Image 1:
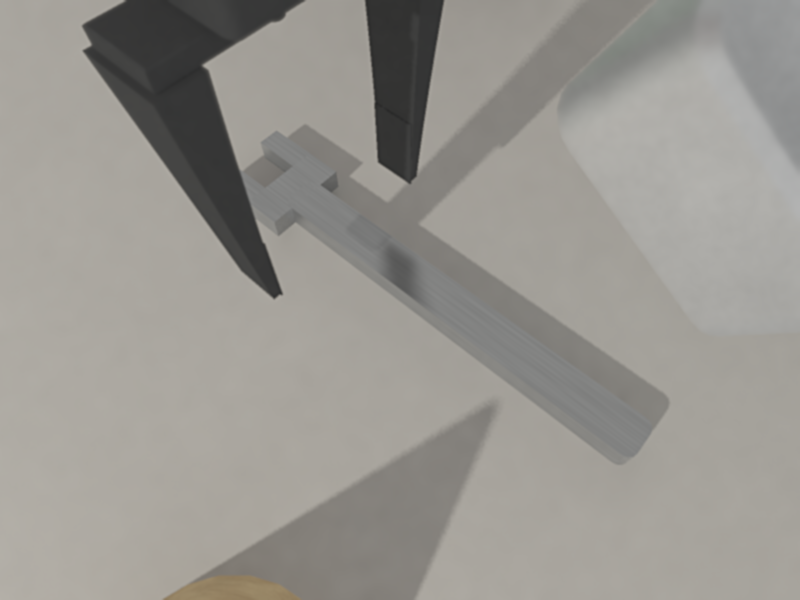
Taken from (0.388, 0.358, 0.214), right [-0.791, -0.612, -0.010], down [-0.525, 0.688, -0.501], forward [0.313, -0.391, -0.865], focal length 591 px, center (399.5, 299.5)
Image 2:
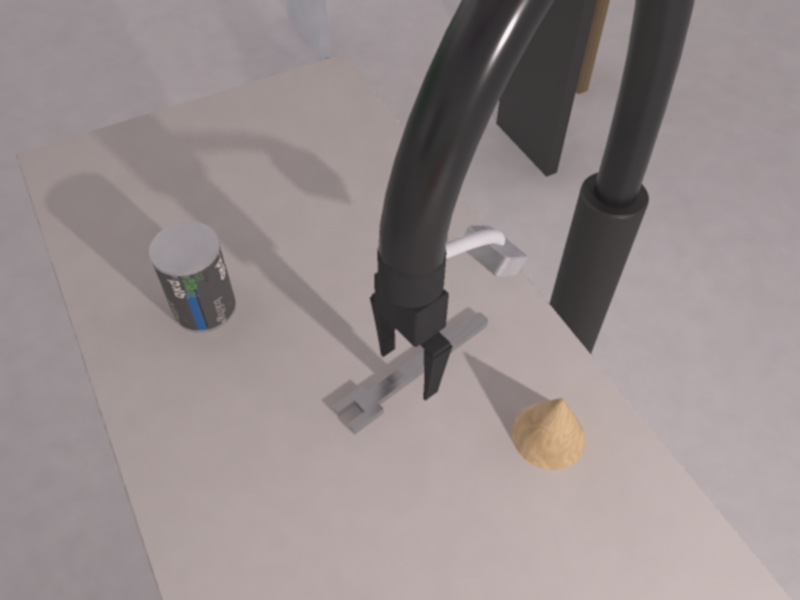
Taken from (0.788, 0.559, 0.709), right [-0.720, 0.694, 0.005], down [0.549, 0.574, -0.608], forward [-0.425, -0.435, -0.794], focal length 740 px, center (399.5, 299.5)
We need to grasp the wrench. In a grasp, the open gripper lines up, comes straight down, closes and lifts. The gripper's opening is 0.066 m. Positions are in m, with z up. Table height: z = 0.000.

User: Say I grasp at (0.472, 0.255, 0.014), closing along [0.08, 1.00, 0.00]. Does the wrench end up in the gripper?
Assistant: No
